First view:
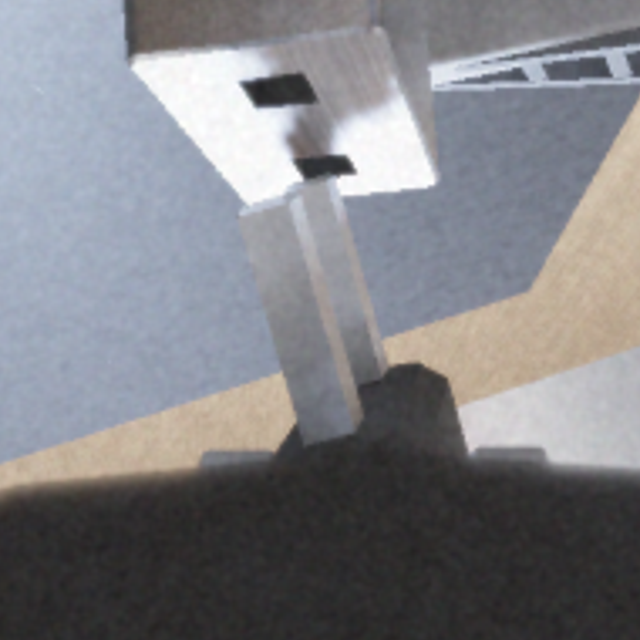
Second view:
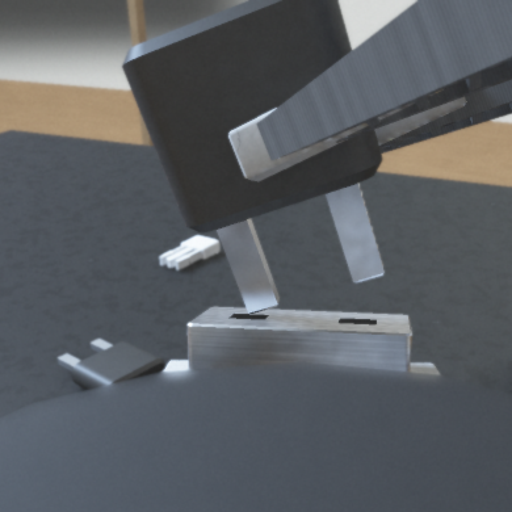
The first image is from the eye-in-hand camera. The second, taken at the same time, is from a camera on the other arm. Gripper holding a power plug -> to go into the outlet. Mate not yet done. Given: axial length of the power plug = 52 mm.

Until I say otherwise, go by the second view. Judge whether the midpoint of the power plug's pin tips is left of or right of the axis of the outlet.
right

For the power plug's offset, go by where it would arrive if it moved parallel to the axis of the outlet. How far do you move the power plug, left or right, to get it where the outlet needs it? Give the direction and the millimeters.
2.6 mm left

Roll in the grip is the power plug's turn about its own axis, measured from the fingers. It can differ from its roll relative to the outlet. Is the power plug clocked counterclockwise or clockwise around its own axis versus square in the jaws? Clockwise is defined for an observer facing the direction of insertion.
counterclockwise

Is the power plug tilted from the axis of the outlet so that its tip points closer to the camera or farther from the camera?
farther

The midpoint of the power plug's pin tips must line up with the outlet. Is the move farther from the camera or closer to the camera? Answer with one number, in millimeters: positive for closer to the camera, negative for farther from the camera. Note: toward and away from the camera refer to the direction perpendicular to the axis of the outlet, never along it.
0.9

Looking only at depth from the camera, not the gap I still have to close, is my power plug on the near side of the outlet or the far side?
It's on the far side.
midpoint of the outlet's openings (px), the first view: (304, 132)
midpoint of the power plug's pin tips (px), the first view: (289, 188)
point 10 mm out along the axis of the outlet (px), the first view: (312, 250)
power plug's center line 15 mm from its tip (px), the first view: (339, 365)
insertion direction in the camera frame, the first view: [-0.07, -0.99, 0.12]
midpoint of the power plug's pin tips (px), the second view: (316, 292)
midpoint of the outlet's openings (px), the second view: (302, 318)
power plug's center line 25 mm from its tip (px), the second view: (274, 170)
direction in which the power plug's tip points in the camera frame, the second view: [0.32, 0.88, 0.35]
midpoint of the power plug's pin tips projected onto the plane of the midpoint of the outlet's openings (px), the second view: (315, 318)
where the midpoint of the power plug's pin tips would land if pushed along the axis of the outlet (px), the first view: (284, 125)
